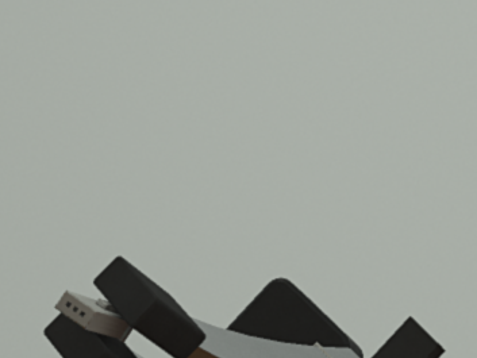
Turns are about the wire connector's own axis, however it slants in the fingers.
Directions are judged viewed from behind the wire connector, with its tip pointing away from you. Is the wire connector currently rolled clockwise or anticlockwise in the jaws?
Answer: Clockwise

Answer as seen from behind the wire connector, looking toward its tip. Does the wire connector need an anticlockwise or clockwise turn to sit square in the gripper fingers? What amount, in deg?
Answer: 11° anticlockwise

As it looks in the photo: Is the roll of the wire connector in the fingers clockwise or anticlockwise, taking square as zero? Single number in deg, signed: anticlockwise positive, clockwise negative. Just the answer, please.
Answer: 11

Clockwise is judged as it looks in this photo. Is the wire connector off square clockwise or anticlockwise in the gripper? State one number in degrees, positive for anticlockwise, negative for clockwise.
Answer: 11

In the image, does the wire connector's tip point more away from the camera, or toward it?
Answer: Toward
